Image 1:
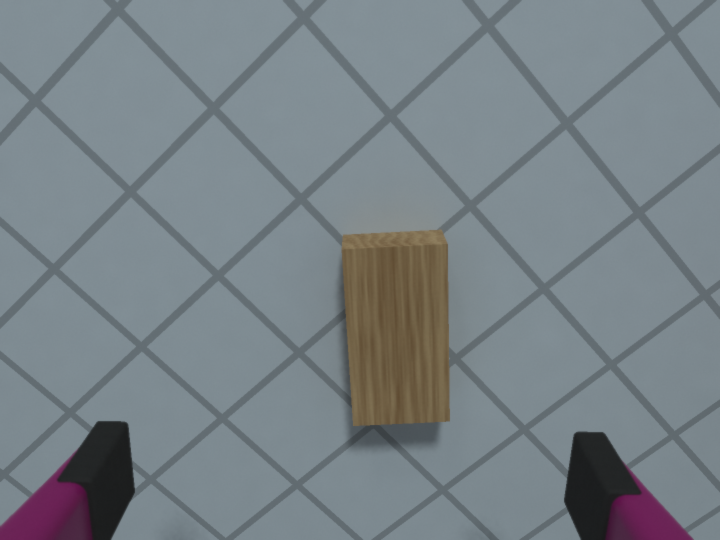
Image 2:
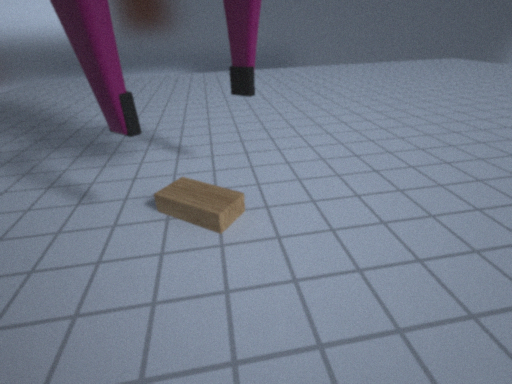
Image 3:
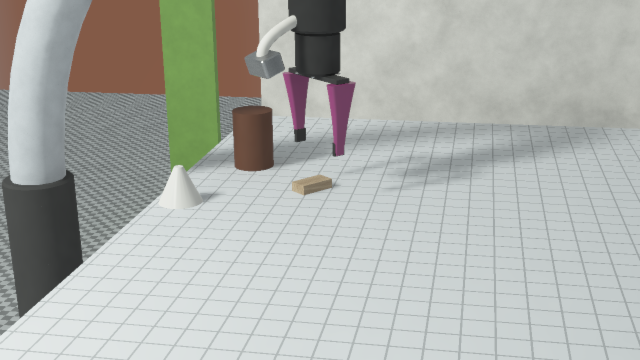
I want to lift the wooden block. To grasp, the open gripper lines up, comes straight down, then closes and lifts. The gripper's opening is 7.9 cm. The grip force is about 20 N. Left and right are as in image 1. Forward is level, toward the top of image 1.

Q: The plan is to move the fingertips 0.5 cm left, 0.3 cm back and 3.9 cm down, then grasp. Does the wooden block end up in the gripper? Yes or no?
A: No

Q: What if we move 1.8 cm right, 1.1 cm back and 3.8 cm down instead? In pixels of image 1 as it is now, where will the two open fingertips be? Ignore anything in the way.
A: (262, 404) and (589, 412)

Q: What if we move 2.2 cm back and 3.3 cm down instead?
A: (187, 453) and (517, 461)

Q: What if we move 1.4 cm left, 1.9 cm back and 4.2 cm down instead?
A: (139, 424) and (455, 431)
